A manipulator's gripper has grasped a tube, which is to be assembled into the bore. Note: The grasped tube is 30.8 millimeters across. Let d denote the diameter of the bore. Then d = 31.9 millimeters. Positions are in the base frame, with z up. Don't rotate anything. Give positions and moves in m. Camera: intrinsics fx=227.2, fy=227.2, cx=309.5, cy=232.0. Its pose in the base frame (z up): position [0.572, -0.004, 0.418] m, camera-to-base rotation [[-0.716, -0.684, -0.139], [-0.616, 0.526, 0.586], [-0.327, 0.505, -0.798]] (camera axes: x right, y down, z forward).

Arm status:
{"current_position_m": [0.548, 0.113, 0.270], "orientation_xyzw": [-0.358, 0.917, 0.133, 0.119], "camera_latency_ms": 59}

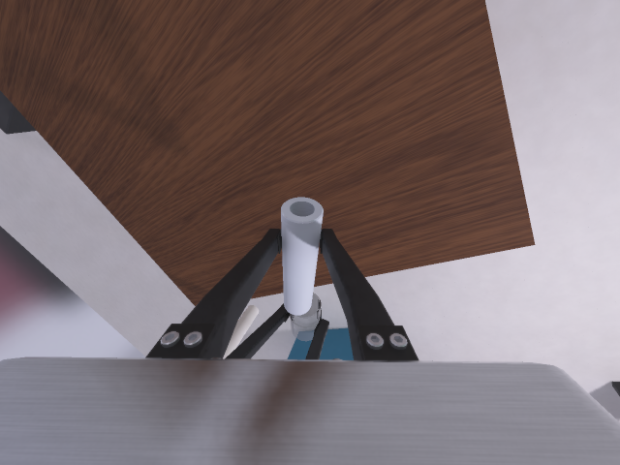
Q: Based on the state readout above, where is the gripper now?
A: [0.548, 0.113, 0.270]
